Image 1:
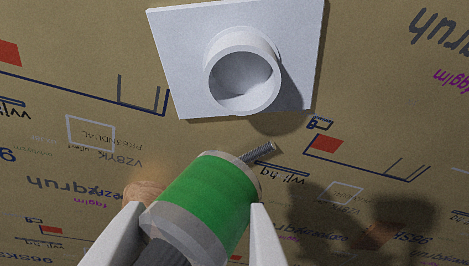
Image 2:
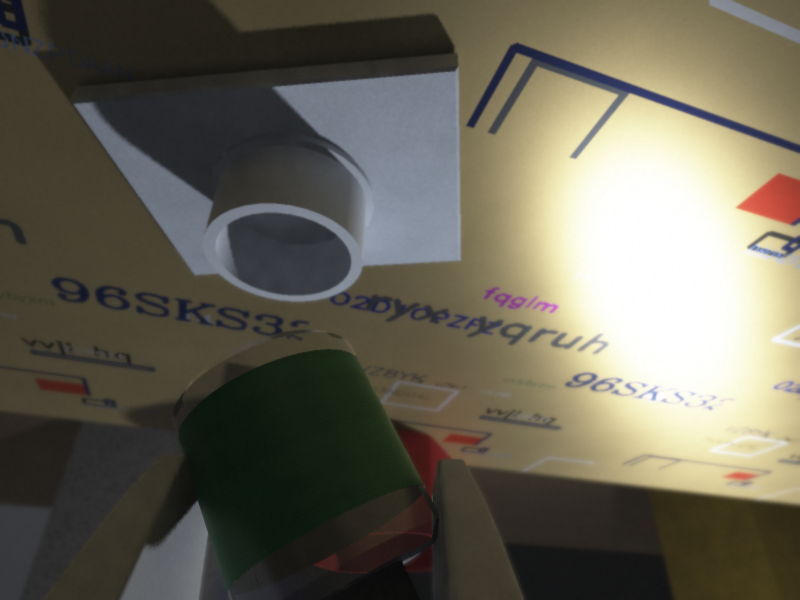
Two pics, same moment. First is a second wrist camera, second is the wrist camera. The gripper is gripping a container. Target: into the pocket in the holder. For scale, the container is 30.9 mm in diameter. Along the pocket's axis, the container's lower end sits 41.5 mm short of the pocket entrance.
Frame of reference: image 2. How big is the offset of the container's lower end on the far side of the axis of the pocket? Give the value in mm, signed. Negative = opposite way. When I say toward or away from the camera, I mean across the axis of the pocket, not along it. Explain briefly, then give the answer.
Image 2: leading end at [264, 377], pocket at [284, 258]
Image 1: leading end at [229, 178], pocket at [241, 84]
Let g be the gap along the axis, d the offset away from image 2's camera, and s the offset to the right in image 2
s ≈ -0.2 mm
In image 2 it looks 20.5 mm out along the axis: 0.8 g + 0.6 d = 20.5
In image 1 it looks 37.5 mm out along the axis: 0.48 g - 0.83 d - 0.29 s = 37.5
Solving: g = 41.5 mm, d = -21.1 mm
=> -21.1
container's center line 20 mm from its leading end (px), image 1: [201, 215]
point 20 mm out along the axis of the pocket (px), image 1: [242, 107]
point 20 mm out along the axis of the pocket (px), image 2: [273, 329]
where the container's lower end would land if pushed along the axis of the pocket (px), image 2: [293, 199]
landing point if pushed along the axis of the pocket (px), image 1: [230, 117]
